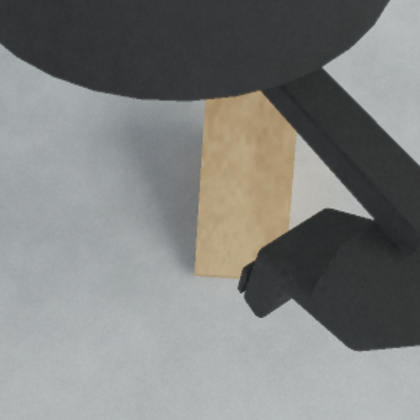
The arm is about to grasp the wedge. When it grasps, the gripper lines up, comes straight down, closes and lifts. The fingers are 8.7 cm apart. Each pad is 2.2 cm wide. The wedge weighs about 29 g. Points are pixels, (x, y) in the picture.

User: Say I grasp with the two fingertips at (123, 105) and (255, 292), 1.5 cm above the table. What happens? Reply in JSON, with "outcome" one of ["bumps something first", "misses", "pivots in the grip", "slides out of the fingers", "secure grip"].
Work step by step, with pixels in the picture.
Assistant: Way in: clear.
The fingers overlap it by 1.4 cm from their tips.
They meet a corner or a slope.
That's too steep for friction to hold.
Answer: {"outcome": "slides out of the fingers"}
